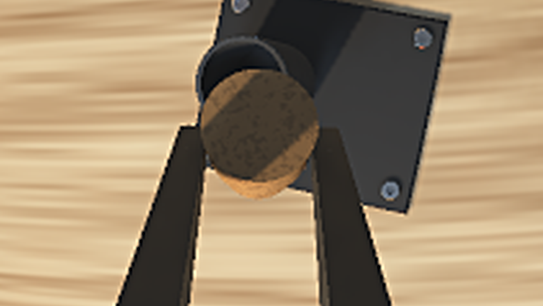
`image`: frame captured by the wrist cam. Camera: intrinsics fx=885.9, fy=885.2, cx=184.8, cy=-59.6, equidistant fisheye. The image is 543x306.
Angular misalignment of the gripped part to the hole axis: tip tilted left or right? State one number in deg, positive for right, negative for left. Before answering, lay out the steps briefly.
Tip at (258, 161)
20 mm back along its center line: (259, 136)
If it were straight, that would be at (232, 170)
The difference has a component of 24.6 px right
At about 5.64 px/mm, that's 24.6 / 5.64 = 4.4 mm
Its tail end leans asin(4.4 / 20) = 13° that way, so its tip points left
=> -13
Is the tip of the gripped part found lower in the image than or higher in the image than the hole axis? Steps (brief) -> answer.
Tip at (258, 161), hole at (241, 83)
Gap along the axis ≈ 20.8 mm
Pushed straight in, it lands at (280, 153)
Its miss has a component of 70.8 px down in the image
Scale that way ≈ 4.56 px/mm
Offset = 70.8 / 4.56 = 15.5 mm
=> lower
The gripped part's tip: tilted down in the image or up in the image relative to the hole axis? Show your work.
Tip at (258, 161)
20 mm back along its center line: (259, 136)
If it were straight, that would be at (232, 170)
The difference has a component of 34.0 px up in the image
At about 5.73 px/mm, that's 34.0 / 5.73 = 5.9 mm
Its tail end leans asin(5.9 / 20) = 17° that way, so its tip points down in the image
=> down
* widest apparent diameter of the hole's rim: 85 px
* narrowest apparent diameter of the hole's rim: 82 px
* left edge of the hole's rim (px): (200, 83)
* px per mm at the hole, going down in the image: 4.5
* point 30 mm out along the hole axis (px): (202, 82)
